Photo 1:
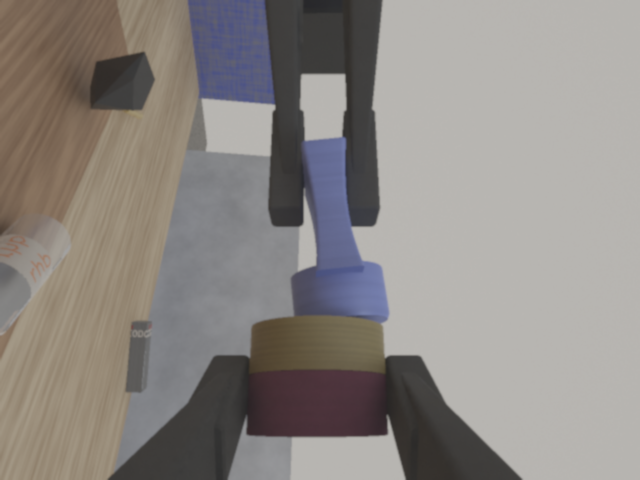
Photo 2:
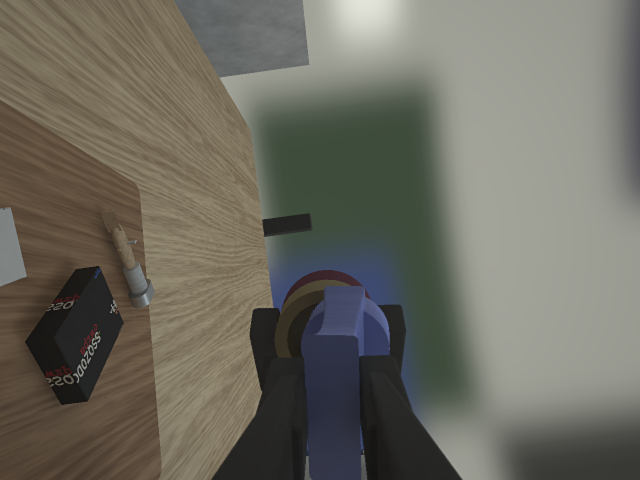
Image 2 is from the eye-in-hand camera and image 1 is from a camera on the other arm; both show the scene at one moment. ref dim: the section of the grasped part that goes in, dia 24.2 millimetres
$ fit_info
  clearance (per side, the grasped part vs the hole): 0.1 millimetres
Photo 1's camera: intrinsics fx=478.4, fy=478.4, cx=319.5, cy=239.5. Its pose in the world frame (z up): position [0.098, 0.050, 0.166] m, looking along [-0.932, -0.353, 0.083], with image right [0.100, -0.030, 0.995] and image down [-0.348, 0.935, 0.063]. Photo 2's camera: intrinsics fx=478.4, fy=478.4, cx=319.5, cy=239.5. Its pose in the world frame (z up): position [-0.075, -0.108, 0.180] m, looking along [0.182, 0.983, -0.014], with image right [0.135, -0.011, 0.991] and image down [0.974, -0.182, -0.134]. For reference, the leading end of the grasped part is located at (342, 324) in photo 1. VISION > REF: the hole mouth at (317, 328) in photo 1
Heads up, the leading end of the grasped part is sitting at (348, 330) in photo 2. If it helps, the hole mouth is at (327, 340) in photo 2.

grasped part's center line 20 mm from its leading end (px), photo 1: (333, 250)
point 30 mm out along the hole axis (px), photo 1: (317, 215)
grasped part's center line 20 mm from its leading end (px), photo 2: (342, 360)
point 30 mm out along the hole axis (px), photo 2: (326, 389)
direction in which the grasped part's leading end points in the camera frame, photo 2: [0.13, -0.20, 0.97]
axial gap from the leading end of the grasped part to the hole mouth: 1.6 mm
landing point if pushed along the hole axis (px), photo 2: (348, 328)
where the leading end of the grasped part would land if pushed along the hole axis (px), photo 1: (342, 331)
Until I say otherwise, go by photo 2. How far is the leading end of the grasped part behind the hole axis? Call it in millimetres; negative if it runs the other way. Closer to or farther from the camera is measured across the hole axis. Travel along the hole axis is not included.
-3.6
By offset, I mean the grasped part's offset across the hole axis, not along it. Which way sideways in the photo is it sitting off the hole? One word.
right
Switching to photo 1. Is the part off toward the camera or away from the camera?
away from the camera
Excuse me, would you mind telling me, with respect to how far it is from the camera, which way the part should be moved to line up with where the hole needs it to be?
Nearer the camera
